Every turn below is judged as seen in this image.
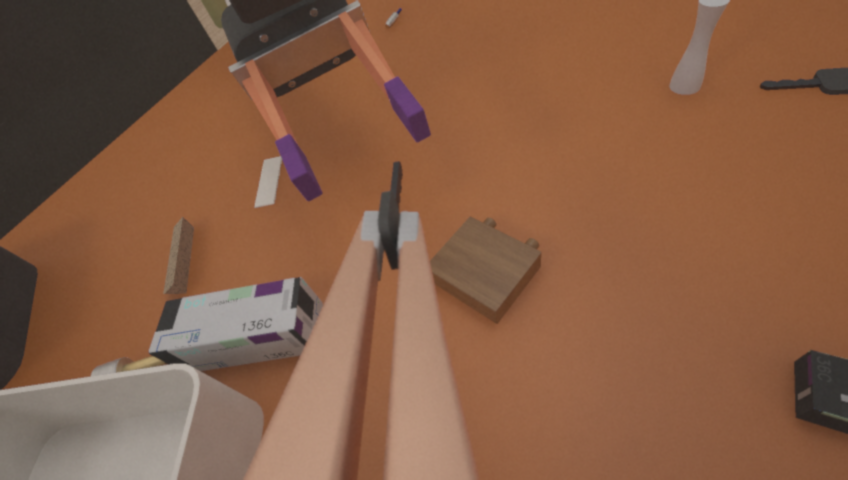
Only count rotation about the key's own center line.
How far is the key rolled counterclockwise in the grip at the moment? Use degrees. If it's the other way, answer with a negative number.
11.7
